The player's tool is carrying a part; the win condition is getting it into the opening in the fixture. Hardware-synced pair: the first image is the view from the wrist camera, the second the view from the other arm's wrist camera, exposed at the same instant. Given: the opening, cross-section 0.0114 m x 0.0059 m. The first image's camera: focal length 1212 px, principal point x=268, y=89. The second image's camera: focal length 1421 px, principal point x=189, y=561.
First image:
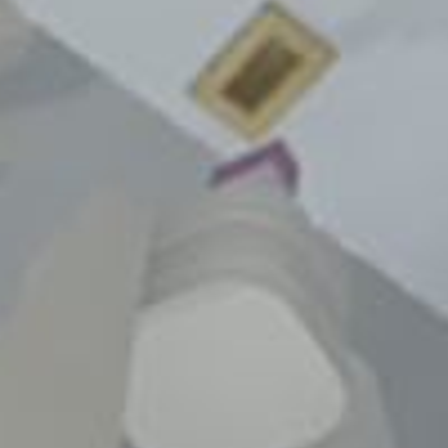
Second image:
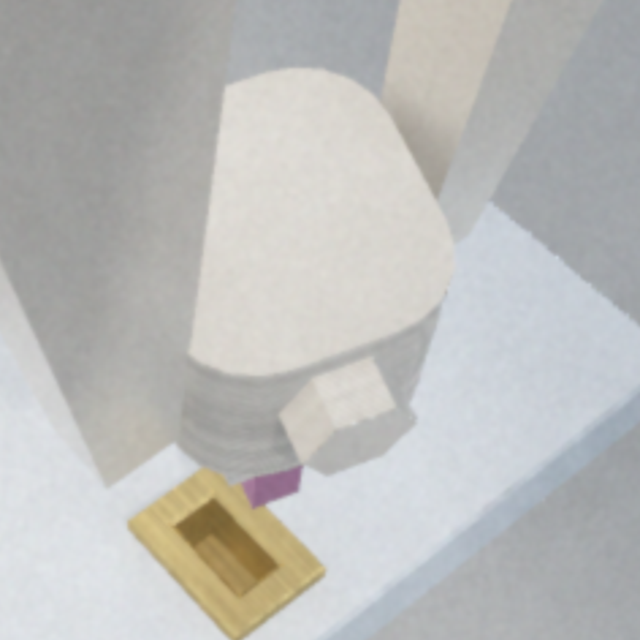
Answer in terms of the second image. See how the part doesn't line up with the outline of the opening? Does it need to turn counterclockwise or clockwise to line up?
counterclockwise
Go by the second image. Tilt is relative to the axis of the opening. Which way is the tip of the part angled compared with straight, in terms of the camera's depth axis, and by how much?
Away from the camera, 7°
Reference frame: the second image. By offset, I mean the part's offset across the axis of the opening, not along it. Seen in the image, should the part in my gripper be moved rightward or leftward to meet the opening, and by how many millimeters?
Leftward, 2 mm
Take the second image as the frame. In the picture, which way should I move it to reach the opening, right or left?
left
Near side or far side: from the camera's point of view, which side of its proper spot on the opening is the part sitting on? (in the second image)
Near side
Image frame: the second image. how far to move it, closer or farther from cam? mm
farther, 1 mm
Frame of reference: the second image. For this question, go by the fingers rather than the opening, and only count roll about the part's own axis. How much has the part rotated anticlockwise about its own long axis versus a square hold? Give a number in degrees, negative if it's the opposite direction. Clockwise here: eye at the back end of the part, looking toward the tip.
-18
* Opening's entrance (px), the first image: x=261, y=77
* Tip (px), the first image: x=257, y=165
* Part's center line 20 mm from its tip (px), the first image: x=239, y=256
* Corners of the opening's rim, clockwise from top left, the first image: x=271, y=38, x=302, y=62, x=251, y=116, x=220, y=93
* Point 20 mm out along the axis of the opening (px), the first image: x=264, y=147
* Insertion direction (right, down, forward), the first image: [-0.02, -0.46, 0.89]
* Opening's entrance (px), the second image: x=226, y=542
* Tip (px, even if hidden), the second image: x=254, y=457
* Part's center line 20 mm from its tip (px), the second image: x=264, y=360
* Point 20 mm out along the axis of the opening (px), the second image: x=230, y=447
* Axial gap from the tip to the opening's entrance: 20 mm
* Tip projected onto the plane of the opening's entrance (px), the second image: x=247, y=553
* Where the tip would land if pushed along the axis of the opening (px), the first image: x=255, y=93
